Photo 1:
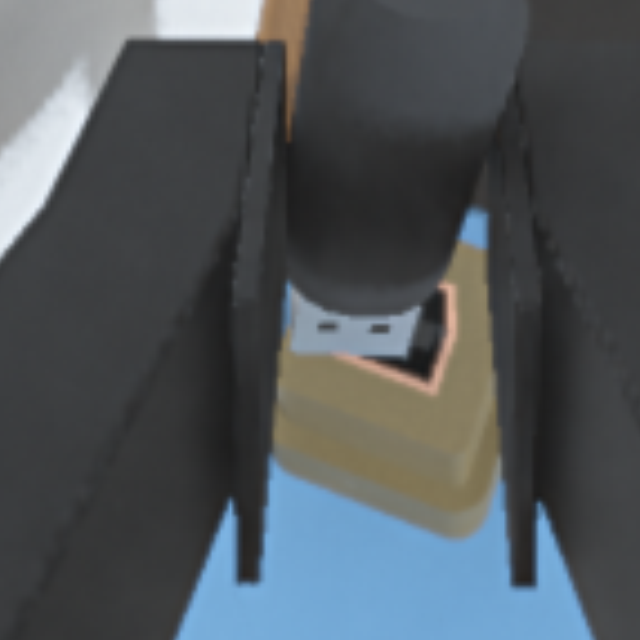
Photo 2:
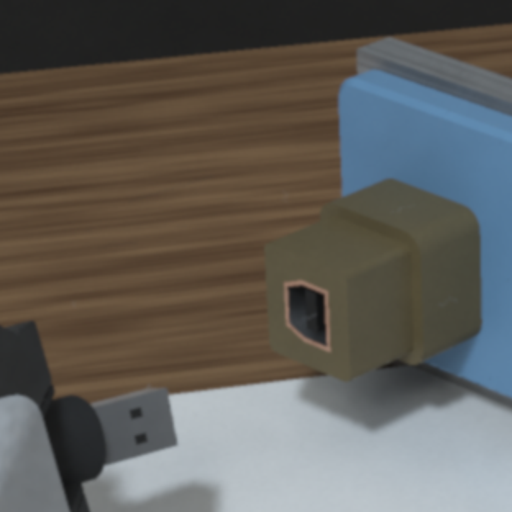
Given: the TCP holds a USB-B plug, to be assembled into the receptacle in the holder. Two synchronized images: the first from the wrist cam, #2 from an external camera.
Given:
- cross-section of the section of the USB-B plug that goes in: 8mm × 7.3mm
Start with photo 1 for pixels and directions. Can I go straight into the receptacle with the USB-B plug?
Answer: Not yet. Tilt the USB-B plug's back end 7.3 degrees to the left and 3.7 degrees toward the bottom of the picture, pivoting on its leading end. Twist it 20.3 degrees clockwise, as seen from its back end. Move the USB-B plug 3 mm to the right and 8 mm toward the top of the picture. Then slide it straight in.
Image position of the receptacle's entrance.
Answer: (399, 322)
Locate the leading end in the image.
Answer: (347, 302)
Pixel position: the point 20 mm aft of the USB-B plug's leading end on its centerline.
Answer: (374, 191)
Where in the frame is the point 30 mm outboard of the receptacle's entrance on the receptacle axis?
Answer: (389, 211)
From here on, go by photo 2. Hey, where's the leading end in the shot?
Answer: (158, 416)
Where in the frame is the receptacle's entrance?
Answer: (307, 312)
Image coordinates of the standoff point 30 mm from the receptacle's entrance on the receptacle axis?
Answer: (149, 383)
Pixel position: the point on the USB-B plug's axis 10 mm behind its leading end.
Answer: (96, 433)
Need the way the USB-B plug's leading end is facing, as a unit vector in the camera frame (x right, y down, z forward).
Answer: [0.71, -0.21, 0.68]
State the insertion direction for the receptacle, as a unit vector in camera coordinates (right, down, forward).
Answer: [0.63, -0.33, 0.70]
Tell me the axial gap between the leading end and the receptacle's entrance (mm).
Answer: 36
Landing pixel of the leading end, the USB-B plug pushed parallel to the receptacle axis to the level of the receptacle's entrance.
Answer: (350, 328)
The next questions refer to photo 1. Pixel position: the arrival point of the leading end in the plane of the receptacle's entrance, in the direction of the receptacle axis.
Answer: (366, 425)
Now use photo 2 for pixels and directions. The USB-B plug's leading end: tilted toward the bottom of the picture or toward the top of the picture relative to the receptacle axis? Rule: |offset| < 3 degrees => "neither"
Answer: down
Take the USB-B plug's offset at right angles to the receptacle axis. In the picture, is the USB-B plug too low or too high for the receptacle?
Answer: It's too low in the picture.
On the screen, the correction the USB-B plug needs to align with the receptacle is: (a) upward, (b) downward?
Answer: (a) upward
